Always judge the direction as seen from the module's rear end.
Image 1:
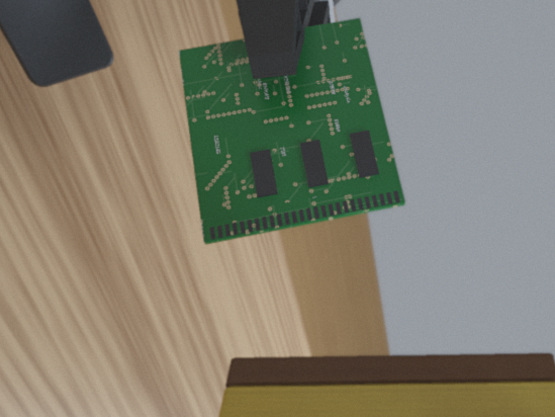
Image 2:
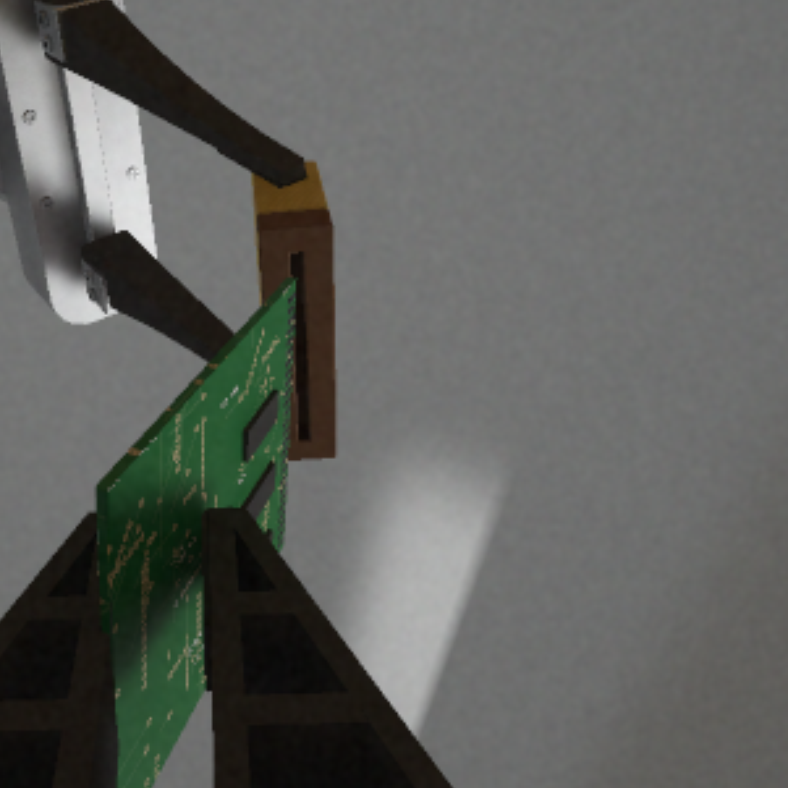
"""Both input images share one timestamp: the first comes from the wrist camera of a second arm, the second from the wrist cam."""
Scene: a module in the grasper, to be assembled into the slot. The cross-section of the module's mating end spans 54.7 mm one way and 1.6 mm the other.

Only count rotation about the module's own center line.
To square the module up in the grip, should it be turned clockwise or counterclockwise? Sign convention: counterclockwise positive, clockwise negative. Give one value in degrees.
2
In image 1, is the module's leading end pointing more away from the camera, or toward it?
toward
